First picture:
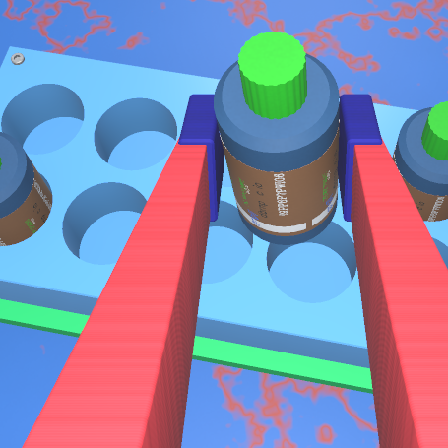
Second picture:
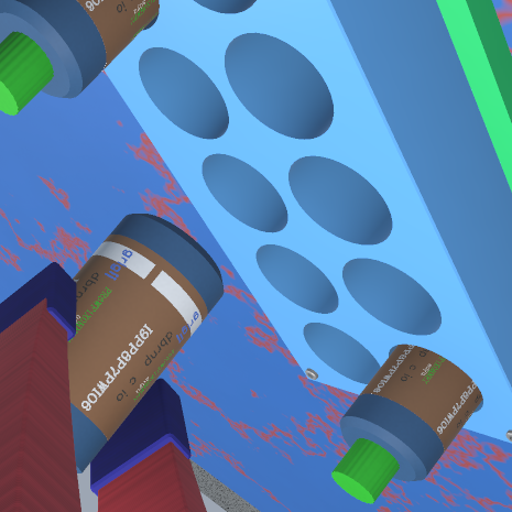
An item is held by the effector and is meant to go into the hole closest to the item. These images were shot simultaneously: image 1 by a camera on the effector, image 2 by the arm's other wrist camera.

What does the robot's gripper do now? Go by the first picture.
Swing the item's tail end 3° right, pivoting on its leading end. Shift the item 8.1 mm right. Then slide it straight in.
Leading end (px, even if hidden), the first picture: [287, 201]
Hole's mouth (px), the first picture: [311, 258]
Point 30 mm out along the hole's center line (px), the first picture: [315, 221]
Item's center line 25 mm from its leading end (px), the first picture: [282, 155]
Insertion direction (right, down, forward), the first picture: [0.00, 0.50, 0.87]
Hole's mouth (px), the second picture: [277, 88]
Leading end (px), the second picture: [178, 250]
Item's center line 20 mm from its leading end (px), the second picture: [120, 322]
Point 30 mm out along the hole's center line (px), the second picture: [192, 182]
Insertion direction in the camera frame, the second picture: [0.65, -0.73, 0.22]
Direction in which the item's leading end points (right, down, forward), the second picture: [0.62, -0.76, 0.17]
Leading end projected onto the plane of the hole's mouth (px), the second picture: [296, 117]
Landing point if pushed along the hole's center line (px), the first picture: [286, 256]
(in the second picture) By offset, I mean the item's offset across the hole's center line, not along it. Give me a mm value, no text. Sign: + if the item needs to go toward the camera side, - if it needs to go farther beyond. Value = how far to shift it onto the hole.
3.3
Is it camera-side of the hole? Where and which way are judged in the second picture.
No.
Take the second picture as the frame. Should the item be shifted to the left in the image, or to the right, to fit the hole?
It should be shifted to the left.
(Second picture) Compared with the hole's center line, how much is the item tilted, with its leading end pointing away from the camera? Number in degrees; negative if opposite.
-3
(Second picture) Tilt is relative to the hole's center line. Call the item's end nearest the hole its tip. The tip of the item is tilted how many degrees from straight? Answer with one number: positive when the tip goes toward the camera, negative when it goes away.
+3°
